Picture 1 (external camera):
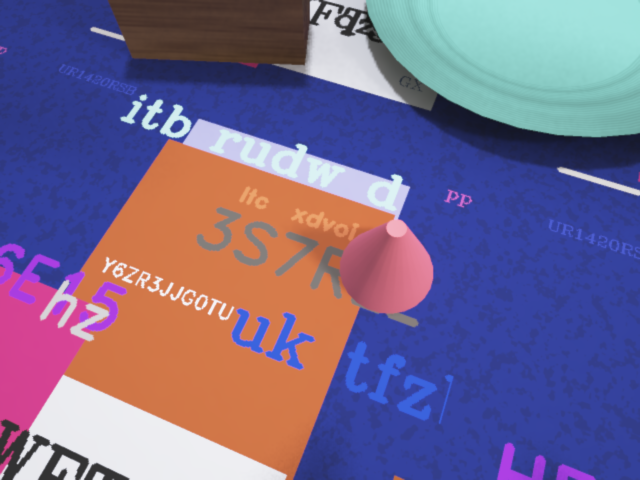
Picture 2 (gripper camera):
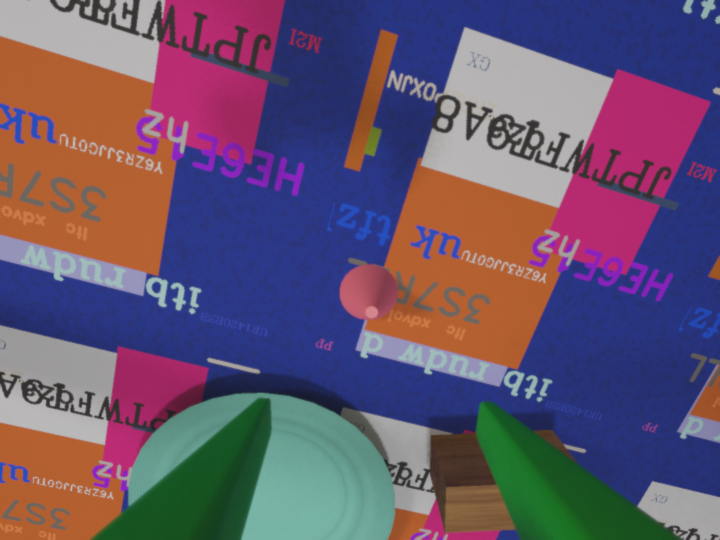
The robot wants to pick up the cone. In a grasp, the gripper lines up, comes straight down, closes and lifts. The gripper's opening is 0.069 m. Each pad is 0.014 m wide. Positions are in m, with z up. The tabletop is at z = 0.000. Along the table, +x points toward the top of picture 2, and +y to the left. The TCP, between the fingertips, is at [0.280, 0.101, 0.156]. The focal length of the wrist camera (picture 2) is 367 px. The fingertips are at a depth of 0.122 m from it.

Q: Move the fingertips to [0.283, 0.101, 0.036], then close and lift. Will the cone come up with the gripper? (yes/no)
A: no

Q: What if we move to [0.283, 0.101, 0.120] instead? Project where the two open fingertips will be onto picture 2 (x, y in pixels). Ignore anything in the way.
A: [288, 353] and [450, 357]

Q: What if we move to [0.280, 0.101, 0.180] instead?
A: [251, 473] and [507, 476]

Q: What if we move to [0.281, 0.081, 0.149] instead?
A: [332, 399] and [526, 402]

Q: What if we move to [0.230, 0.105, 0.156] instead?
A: [269, 532] and [456, 533]
